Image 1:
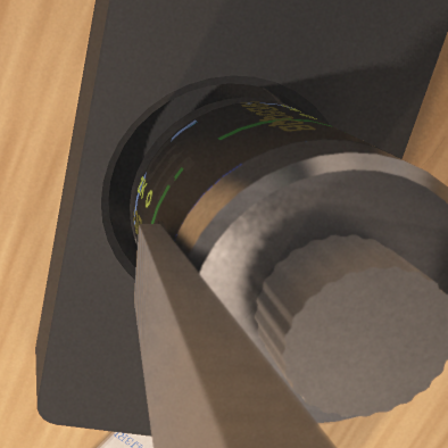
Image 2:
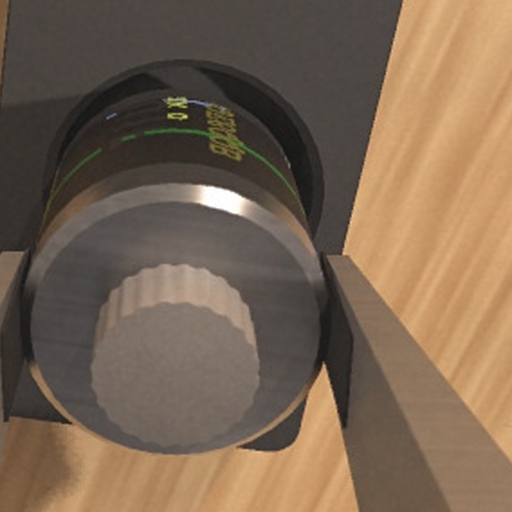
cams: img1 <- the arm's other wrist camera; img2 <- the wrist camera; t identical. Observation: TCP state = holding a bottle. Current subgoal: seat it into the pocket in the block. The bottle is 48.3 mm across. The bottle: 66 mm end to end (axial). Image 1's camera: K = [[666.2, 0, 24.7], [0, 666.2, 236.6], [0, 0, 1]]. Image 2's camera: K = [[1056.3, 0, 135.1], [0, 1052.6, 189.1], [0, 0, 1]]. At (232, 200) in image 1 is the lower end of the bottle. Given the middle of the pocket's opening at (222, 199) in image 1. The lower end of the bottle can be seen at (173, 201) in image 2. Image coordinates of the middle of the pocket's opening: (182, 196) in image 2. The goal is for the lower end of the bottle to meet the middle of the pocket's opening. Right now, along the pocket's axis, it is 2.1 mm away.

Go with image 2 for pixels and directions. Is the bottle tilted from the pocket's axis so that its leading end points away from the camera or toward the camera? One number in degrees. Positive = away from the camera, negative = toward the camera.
0

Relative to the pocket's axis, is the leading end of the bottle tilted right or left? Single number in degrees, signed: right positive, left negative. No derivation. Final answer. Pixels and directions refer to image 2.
0

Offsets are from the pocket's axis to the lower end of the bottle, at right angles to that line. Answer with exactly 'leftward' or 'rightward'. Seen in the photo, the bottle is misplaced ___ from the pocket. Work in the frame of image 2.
leftward

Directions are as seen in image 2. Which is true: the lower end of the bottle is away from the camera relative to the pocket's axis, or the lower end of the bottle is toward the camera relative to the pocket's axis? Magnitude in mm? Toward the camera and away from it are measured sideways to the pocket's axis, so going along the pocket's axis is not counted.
away, 0.3 mm
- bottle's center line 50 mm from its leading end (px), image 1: (322, 295)
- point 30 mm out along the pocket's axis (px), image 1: (265, 246)
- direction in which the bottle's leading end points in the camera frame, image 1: [0.00, -0.36, 0.93]
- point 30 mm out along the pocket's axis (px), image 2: (184, 259)
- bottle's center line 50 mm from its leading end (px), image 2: (174, 322)
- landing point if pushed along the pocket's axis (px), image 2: (173, 197)
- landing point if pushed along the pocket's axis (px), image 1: (229, 197)
